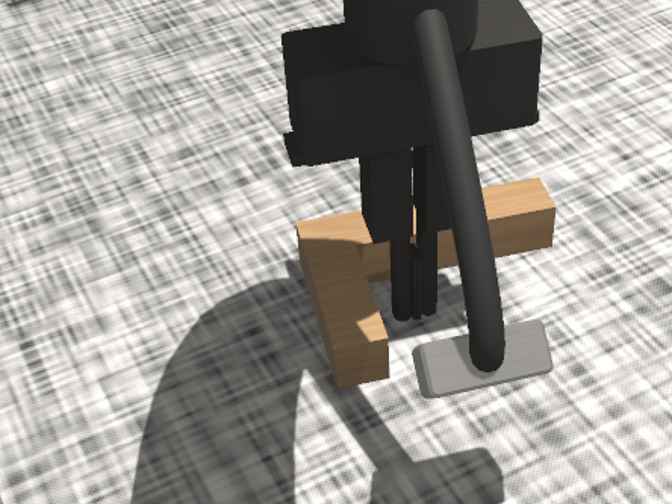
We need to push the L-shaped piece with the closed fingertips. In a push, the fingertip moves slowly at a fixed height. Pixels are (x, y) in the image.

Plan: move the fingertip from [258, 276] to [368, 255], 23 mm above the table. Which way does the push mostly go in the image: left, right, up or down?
right

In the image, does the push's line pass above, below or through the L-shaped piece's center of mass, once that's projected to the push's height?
Through it

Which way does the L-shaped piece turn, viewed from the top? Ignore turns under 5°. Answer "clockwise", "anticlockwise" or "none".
none
